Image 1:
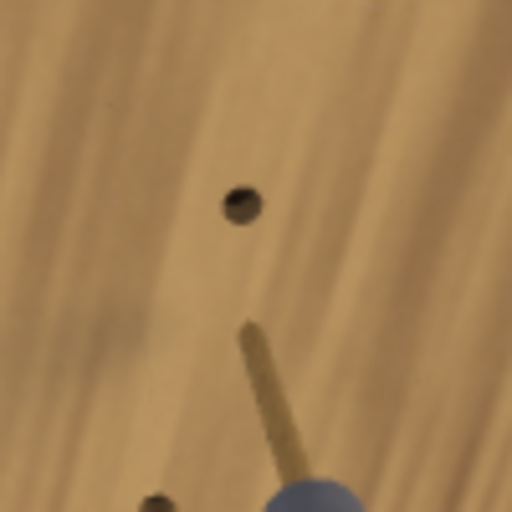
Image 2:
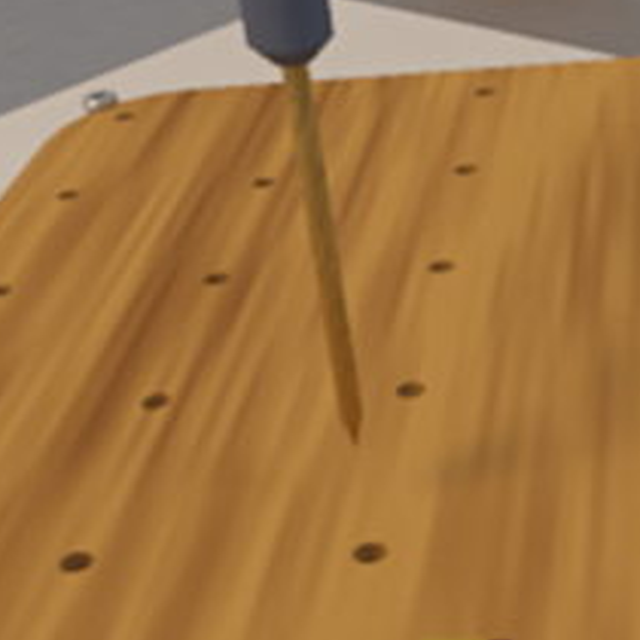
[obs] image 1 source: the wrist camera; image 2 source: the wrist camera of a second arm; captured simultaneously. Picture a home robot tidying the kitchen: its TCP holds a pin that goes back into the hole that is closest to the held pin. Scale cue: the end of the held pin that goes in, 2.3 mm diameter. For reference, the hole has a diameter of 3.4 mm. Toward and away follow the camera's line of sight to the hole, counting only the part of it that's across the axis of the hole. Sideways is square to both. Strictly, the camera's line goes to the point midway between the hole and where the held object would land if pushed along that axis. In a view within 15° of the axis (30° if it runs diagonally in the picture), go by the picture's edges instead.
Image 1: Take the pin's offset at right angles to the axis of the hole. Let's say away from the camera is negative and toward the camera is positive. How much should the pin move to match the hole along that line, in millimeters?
+6.8 mm
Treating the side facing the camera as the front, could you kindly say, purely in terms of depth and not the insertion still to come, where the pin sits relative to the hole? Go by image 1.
Behind it
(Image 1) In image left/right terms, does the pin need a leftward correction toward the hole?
No
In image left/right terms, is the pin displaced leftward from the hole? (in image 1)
Yes
